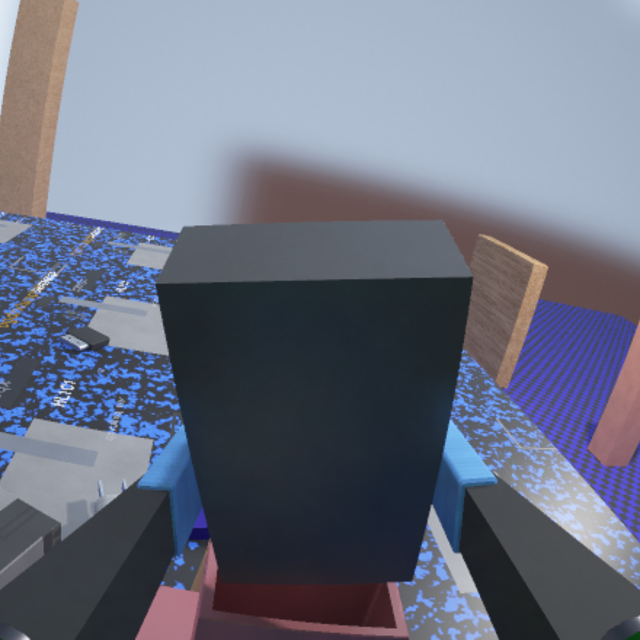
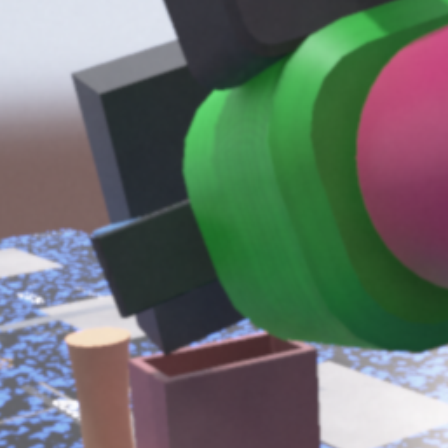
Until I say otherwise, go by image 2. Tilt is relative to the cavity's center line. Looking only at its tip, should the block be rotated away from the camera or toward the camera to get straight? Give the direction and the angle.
Toward the camera, 18°

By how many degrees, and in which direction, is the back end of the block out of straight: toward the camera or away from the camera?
18°, toward the camera

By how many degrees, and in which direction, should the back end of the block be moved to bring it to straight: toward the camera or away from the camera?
18°, away from the camera

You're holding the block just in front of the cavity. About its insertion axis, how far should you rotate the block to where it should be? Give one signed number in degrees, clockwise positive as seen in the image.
-2°

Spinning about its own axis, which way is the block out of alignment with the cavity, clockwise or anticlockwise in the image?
It's out clockwise.

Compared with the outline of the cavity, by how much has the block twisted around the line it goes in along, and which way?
Clockwise, 2°.

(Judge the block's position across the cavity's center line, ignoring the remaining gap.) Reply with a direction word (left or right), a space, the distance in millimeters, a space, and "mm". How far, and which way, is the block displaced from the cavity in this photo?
left 1 mm

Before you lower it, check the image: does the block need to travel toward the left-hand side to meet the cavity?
No

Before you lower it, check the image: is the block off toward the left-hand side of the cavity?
Yes

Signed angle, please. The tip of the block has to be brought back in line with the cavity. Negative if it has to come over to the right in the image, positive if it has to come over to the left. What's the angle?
7°

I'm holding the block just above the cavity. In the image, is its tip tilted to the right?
Yes

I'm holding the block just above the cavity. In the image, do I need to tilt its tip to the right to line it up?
No

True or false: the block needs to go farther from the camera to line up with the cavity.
False

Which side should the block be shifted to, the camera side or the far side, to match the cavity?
The camera side, 2 mm.
